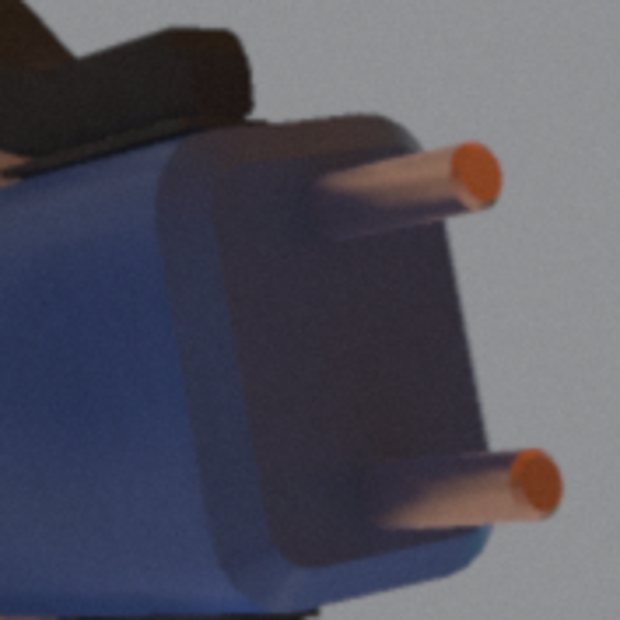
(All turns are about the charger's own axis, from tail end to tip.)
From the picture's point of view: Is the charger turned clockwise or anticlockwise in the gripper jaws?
anticlockwise
